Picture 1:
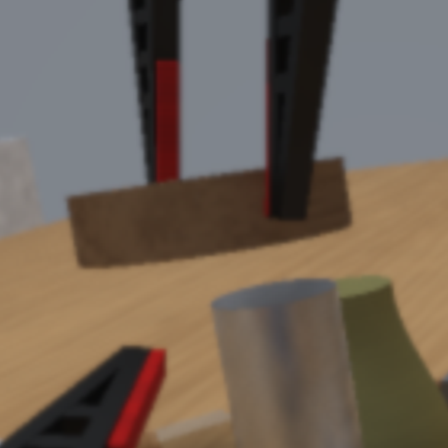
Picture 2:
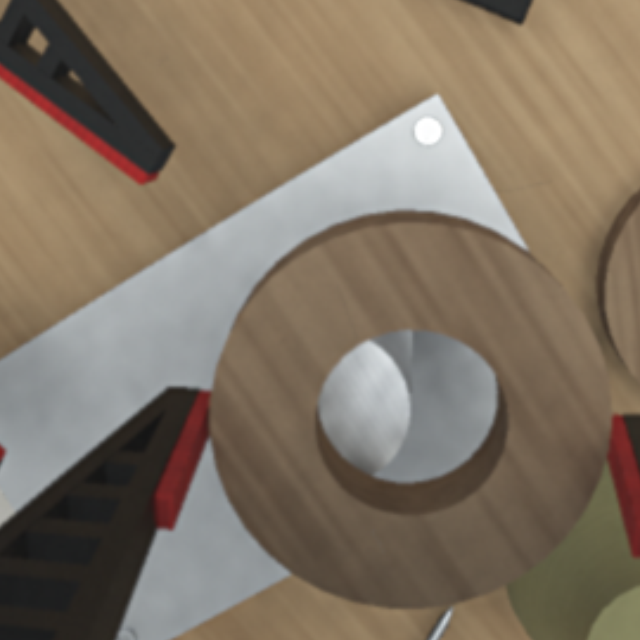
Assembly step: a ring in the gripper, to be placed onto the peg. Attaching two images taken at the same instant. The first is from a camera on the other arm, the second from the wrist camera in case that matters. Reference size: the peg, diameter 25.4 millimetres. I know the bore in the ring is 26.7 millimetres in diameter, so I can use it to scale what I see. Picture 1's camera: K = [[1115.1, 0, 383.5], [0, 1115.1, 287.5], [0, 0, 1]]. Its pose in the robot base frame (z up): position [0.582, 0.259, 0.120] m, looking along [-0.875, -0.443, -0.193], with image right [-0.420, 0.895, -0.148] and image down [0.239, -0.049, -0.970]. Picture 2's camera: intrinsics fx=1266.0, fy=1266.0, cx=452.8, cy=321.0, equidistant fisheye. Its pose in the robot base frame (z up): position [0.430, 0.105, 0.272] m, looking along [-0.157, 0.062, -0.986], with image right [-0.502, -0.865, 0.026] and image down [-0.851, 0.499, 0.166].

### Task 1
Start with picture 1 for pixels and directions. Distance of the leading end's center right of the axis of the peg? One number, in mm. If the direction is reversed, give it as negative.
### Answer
-9
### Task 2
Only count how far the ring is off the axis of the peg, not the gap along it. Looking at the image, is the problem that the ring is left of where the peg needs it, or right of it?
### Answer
It's left of it.
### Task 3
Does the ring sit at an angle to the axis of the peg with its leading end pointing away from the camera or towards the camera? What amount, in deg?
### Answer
Towards, 4°
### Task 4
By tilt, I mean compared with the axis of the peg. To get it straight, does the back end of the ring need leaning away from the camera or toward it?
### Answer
Toward the camera
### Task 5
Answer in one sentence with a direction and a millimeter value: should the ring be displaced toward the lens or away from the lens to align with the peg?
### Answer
It should be displaced 9 mm toward the lens.
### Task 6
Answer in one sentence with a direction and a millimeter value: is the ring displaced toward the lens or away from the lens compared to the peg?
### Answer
It is displaced 9 mm away from the lens.
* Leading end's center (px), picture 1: (217, 244)
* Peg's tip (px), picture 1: (273, 293)
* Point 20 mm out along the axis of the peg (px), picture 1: (256, 194)
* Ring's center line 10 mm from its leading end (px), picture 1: (210, 196)
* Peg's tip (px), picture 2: (329, 409)
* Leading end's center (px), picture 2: (407, 397)
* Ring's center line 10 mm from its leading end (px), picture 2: (410, 416)
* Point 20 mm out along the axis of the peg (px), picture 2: (319, 442)
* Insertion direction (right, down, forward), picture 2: [-0.03, -0.17, 0.99]
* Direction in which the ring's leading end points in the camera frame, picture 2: [-0.08, -0.21, 0.97]
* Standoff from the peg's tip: 10 mm
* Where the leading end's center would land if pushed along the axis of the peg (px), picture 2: (408, 382)
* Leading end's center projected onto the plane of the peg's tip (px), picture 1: (226, 293)
